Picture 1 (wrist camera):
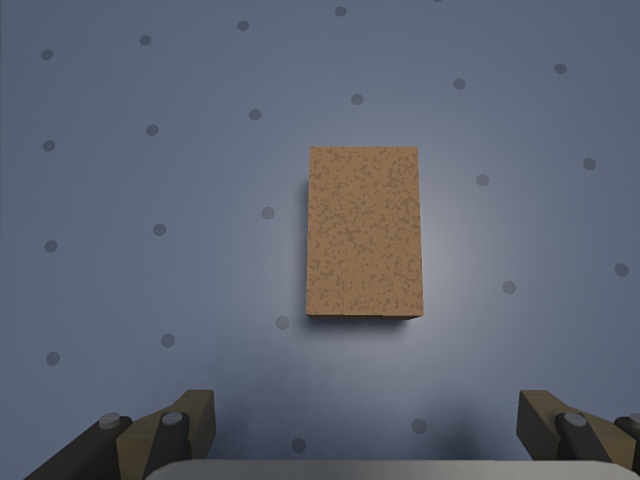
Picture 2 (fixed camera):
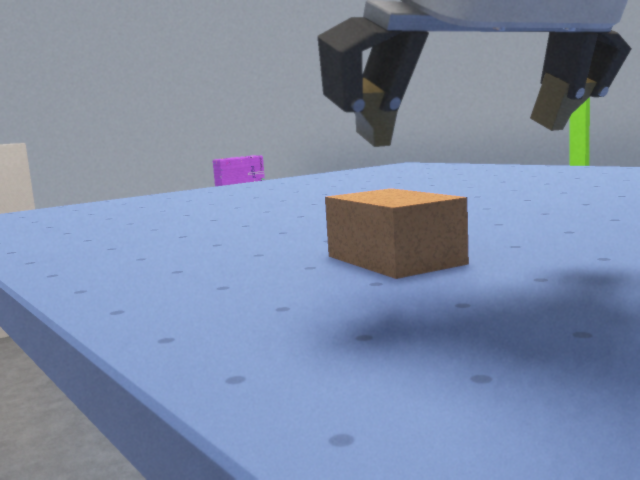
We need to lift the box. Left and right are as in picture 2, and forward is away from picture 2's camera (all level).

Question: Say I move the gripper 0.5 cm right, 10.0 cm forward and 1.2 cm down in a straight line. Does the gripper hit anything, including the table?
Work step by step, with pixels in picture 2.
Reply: Path of the gripper's tip: (466, 130) to (436, 148)
Height above the table: 6.5 cm to 5.3 cm
Nothing is in the way.
Answer: No.
